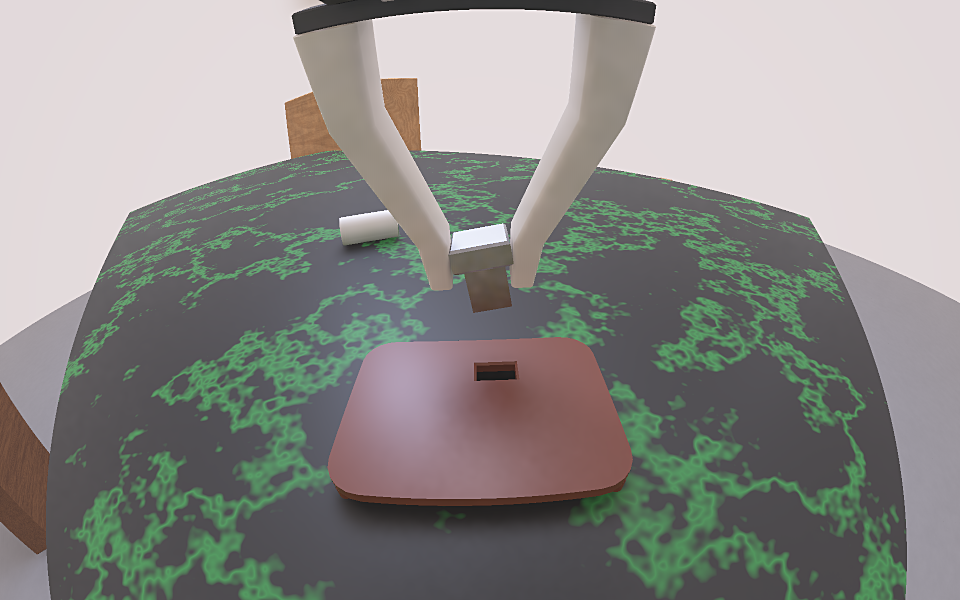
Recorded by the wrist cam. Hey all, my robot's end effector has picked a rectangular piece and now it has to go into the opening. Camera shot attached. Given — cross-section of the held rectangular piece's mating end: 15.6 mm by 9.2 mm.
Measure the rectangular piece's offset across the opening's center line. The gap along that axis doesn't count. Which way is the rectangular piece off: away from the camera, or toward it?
away
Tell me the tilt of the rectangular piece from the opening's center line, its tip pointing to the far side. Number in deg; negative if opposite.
0
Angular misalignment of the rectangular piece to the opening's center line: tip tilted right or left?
Right
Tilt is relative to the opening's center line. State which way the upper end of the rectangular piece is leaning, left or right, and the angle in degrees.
Left, 9 degrees
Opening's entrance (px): [496, 370]
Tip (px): [492, 303]
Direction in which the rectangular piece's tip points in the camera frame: [0.18, 0.86, 0.48]
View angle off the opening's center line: 49°
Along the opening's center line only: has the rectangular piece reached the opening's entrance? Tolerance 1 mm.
No
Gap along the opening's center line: 21.6 mm
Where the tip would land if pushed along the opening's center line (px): [492, 346]
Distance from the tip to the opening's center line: 16.3 mm
